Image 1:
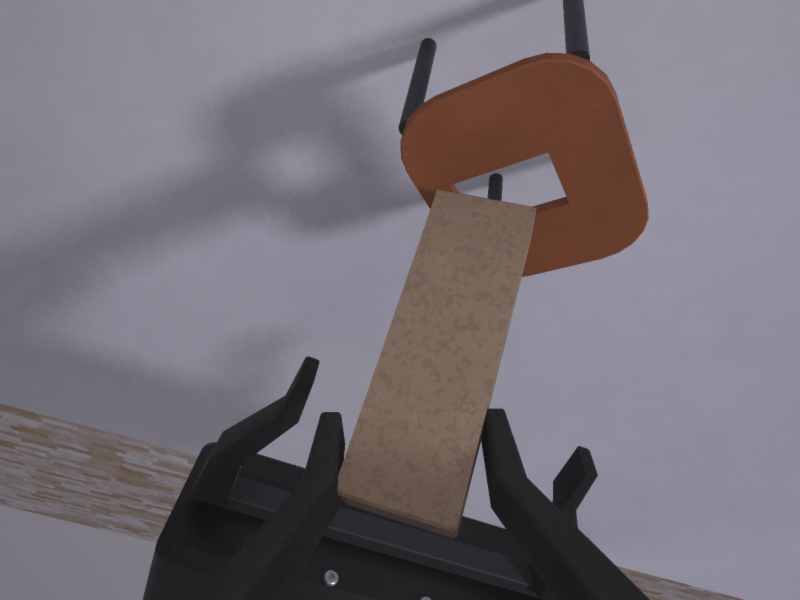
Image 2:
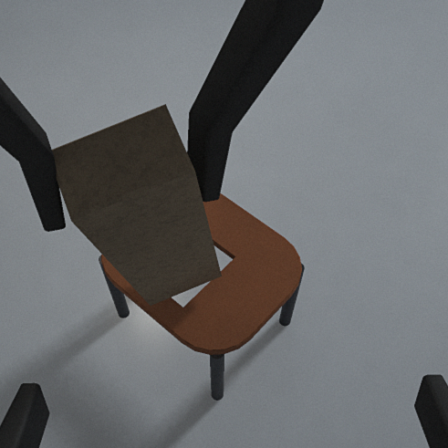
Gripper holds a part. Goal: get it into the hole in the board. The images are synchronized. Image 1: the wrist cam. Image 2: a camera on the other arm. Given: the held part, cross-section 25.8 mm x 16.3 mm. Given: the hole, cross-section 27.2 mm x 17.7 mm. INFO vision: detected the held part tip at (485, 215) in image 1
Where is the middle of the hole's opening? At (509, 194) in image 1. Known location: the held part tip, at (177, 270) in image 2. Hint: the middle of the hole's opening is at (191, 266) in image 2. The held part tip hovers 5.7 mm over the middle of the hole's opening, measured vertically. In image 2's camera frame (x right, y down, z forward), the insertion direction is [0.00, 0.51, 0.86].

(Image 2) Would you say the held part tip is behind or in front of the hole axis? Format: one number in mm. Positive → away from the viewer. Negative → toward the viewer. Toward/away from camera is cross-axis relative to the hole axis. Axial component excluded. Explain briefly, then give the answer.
Image 2: tip at (177, 270), hole at (191, 266)
Image 1: tip at (485, 215), hole at (509, 194)
Let g be the gap along the axis, d the offset away from image 2's camera, and s the offset to the right in image 2
s ≈ -4.9 mm
In image 2 it looks -0.7 mm out along the axis: 0.52 g + 0.85 d + 0.02 s = -0.7
In image 1 it looks 5.6 mm out along the axis: 0.64 g - 0.73 d + 0.24 s = 5.6
Solving: g = 5.8 mm, d = -4.2 mm
=> -4.2
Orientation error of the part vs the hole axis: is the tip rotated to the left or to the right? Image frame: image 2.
right
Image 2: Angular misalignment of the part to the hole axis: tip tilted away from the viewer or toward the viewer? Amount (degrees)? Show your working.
Tip at (177, 270)
50 mm back along its center line: (148, 215)
If it were straight, that would be at (164, 170)
The difference has a component of 38.6 px toward the viewer
At about 3.06 px/mm, that's 38.6 / 3.06 = 12.6 mm
Its tail end leans asin(12.6 / 50) = 15° that way, so its tip points away from the viewer
=> away, 15 degrees
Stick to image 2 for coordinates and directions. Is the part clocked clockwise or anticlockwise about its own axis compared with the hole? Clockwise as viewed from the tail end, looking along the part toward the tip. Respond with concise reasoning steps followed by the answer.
Across its tip, its midline runs from (144, 283) to (211, 256)
Matched to the hole, that would run from (153, 296) to (201, 243)
So it's rolled about 27° clockwise
=> clockwise
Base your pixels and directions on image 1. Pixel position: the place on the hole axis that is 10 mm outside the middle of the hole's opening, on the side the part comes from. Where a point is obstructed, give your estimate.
(507, 219)
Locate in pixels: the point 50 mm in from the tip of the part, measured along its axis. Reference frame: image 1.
(434, 387)
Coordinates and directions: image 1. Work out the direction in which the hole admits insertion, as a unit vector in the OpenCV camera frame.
[0.15, -0.76, 0.63]
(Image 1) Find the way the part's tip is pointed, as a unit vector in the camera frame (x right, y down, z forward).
[0.30, -0.86, 0.41]
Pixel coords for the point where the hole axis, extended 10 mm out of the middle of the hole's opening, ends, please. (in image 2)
(190, 251)
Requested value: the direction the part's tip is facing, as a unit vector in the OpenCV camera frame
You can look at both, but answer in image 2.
[0.07, 0.26, 0.96]
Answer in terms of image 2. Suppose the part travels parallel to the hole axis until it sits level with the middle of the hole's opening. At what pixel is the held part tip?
(178, 278)
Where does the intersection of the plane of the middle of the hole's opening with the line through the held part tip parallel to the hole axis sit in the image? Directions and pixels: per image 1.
(486, 201)
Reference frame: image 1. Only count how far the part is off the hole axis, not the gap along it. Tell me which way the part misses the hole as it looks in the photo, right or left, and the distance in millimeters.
Left, 5.9 millimeters
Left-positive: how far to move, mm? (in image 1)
-5.9 mm
